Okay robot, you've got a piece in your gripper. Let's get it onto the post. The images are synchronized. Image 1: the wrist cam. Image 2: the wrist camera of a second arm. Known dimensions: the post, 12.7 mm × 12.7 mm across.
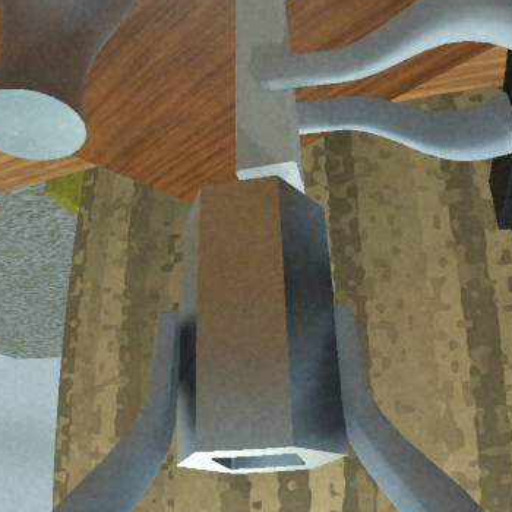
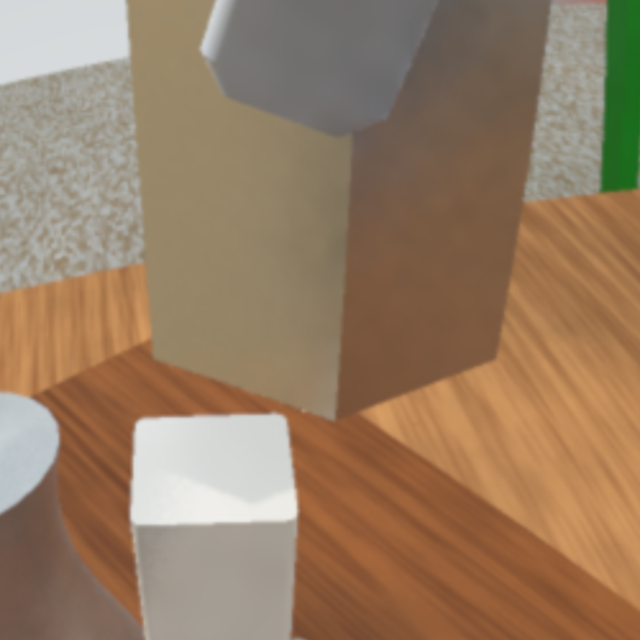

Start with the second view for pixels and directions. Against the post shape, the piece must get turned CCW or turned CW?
CCW
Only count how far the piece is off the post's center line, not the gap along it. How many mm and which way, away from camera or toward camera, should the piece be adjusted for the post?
3 mm toward the camera.
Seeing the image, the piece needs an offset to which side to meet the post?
The left
